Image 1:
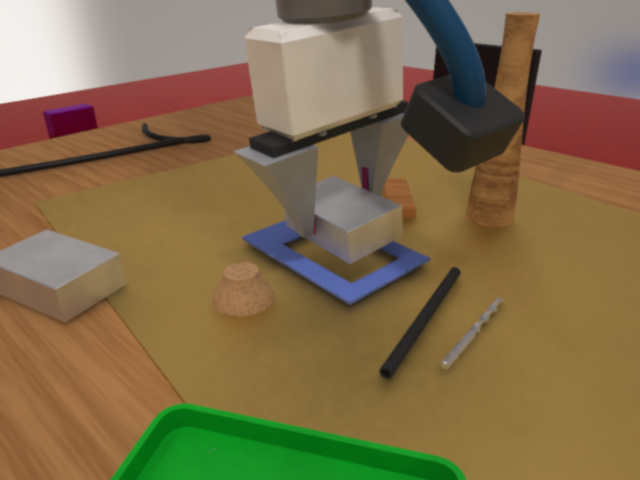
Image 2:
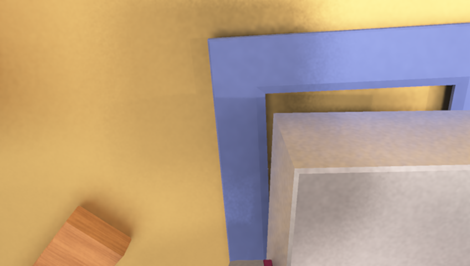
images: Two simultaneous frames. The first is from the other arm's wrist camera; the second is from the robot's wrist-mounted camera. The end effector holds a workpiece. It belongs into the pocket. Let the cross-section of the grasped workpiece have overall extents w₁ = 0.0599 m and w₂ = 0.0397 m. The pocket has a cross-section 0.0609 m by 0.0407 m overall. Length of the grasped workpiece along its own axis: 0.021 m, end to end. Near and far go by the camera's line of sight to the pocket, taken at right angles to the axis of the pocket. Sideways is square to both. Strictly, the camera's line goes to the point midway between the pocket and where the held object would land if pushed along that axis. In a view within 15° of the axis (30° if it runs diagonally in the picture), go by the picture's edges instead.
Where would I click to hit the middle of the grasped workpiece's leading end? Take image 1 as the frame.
(342, 231)
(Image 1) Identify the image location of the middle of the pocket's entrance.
(339, 249)
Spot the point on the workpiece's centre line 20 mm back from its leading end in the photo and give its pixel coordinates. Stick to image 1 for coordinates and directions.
(339, 201)
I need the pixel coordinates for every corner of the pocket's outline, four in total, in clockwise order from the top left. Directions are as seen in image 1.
(282, 242), (330, 222), (400, 256), (351, 281)
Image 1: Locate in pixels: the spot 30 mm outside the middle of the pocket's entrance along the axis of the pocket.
(340, 203)
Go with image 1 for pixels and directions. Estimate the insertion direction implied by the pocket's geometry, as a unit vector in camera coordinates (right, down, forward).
[0.01, 0.88, 0.48]
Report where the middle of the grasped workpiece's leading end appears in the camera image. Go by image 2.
(356, 236)
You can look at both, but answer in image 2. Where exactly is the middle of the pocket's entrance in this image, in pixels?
(350, 206)
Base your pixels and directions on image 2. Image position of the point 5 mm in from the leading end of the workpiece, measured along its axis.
(364, 253)
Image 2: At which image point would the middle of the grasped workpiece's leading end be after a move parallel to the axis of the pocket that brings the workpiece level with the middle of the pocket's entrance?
(344, 204)
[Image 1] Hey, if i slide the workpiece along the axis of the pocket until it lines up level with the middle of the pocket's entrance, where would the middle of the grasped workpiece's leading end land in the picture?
(342, 248)
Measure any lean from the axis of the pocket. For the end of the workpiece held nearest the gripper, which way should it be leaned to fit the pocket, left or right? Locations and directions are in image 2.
left
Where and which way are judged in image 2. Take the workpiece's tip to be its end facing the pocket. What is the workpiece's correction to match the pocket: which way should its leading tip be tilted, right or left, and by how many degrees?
Right, 5 degrees
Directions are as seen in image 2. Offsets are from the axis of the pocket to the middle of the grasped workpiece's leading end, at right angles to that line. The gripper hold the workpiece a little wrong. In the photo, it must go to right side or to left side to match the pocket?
Right side
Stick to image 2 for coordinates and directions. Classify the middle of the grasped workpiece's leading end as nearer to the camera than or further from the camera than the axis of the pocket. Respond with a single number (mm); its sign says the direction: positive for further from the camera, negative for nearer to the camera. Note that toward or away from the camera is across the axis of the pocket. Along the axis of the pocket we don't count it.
-1.0
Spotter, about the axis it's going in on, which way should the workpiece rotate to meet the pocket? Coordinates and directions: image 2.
Counterclockwise
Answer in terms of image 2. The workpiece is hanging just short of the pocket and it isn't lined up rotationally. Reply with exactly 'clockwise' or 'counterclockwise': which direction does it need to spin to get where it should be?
counterclockwise
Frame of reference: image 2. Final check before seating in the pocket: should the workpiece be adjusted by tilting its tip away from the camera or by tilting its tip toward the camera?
It should be adjusted by tilting its tip 3° away from the camera.
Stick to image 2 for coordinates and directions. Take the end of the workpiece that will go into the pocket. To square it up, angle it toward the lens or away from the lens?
Away from the lens
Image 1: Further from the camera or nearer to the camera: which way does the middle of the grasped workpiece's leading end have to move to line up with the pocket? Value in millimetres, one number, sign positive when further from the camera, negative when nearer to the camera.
-0.6
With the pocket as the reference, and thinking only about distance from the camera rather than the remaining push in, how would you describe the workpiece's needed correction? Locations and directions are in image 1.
Closer to the camera
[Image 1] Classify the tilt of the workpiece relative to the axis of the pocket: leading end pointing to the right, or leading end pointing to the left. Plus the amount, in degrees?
Right, 5°
